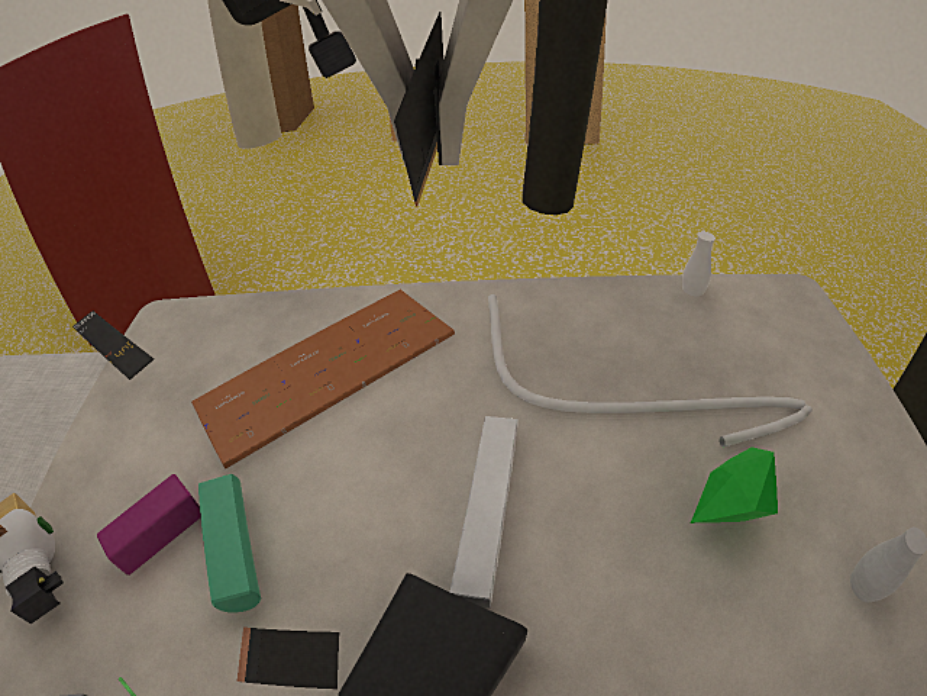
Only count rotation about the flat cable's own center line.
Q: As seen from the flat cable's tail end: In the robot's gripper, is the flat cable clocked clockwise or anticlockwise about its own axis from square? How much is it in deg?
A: Clockwise, 16 degrees
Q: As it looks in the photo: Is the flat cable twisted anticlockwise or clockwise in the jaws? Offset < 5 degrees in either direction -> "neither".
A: Clockwise
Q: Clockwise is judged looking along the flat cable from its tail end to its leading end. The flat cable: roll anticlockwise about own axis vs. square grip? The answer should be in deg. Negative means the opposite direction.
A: -16
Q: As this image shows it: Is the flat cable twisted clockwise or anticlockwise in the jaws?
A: Clockwise
